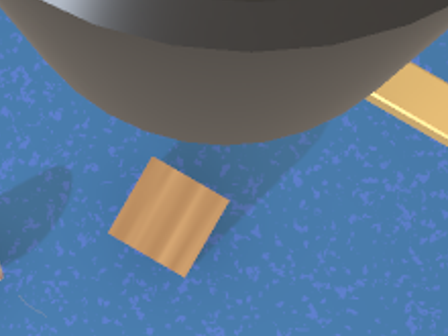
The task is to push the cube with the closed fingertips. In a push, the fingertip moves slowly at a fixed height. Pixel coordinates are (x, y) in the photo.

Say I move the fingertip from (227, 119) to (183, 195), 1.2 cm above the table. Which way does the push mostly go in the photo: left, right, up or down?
down

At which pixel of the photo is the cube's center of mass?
(170, 218)

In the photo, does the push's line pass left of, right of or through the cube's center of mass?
Through it

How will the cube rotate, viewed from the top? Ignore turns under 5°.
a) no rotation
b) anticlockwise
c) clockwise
a
